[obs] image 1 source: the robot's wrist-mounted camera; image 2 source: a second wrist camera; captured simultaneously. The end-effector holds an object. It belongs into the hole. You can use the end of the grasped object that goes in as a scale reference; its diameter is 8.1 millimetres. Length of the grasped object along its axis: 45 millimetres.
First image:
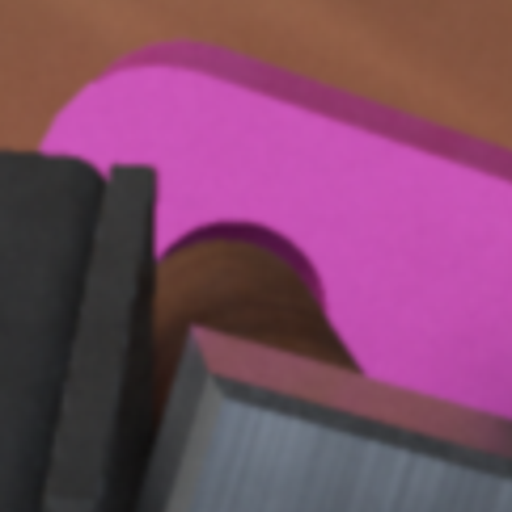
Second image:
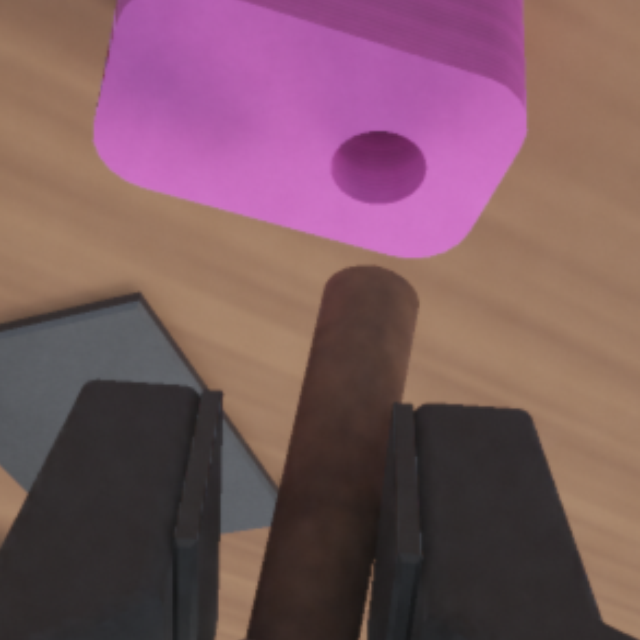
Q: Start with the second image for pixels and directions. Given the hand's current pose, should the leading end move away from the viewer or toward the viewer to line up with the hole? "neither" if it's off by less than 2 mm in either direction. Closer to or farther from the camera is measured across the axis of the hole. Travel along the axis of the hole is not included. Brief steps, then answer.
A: Leading end at (372, 292), hole at (378, 168)
Gap along the axis ≈ 13.3 mm
Pushed straight in, it lands at (377, 178)
Its miss has a component of 9.6 px away from the viewer
Scale that way ≈ 8.59 px/mm
Offset = 9.6 / 8.59 = 1.1 mm
So: neither

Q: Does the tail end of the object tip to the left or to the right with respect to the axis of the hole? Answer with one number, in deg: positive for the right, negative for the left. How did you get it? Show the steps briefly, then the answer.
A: Leading end at (372, 292)
30 mm back along its center line: (310, 602)
If it were straight, that would be at (359, 606)
The difference has a component of 49.4 px to the left
At about 13.6 px/mm, that's 49.4 / 13.6 = 3.6 mm
Its tail end leans asin(3.6 / 30) = 7° that way, so its leading end points to the right
So: -7
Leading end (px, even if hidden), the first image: (221, 336)
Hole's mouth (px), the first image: (234, 312)
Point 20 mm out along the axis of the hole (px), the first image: (210, 393)
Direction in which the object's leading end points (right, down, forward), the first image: [-0.11, -0.26, 0.96]
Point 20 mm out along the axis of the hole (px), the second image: (371, 347)
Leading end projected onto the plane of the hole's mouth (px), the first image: (236, 288)

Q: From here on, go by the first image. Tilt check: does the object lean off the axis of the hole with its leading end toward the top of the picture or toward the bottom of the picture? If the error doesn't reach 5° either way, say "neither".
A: neither
